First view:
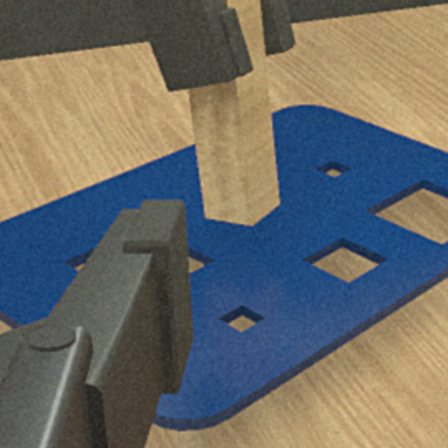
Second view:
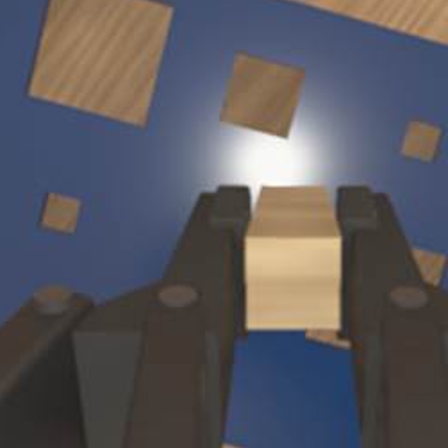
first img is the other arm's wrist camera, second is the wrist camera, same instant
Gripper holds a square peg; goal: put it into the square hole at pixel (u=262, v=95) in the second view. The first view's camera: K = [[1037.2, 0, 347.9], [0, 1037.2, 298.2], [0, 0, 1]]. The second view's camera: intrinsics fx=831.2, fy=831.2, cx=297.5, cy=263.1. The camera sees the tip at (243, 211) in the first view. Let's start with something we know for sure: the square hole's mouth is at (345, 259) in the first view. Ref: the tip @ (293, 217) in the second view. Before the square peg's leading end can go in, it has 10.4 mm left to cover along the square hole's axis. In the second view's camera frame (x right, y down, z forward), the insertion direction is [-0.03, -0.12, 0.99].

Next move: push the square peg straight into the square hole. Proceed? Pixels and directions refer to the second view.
No. Swing the square peg's top 6° up in the image, pivoting on its tip. Twist it 15° clockwise, as seen from its top. Shift the square peg 6.8 mm left and 27.2 mm up in the image. Then slide it straight in.
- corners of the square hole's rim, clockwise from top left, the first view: (302, 259), (342, 237), (388, 258), (348, 282)
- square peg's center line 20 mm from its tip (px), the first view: (234, 140)
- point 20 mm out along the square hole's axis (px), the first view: (347, 192)
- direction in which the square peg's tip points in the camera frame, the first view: [0.06, 0.87, 0.49]
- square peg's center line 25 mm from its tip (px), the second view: (293, 239)
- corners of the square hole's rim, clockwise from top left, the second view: (237, 50), (306, 70), (287, 140), (218, 121)
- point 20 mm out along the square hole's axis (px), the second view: (261, 87)
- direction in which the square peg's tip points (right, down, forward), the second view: [0.00, -0.23, 0.97]
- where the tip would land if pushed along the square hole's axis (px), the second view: (292, 214)
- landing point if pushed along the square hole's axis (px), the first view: (244, 245)

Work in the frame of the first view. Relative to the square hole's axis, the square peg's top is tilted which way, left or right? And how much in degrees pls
left, 5°

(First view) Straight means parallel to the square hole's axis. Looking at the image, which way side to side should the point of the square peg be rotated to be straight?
Left
